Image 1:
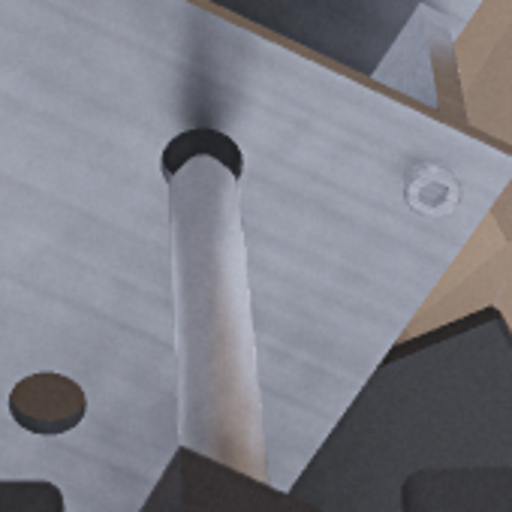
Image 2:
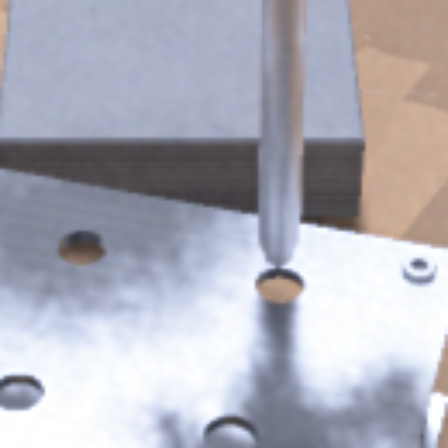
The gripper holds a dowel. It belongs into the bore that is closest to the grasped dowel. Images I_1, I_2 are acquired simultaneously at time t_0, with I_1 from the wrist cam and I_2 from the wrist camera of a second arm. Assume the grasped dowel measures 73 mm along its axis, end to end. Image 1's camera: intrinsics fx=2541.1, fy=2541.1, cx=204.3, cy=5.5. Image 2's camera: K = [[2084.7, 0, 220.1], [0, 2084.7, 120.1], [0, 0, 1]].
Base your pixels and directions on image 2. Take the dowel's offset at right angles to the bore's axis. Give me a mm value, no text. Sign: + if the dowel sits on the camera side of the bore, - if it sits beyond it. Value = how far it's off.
-1.2
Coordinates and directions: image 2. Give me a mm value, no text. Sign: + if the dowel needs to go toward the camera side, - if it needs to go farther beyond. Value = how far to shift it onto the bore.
1.2
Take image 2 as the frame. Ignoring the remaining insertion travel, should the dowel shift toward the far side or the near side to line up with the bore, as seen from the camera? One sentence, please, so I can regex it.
It should shift toward the near side.
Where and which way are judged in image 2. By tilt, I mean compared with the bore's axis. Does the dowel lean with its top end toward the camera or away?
away
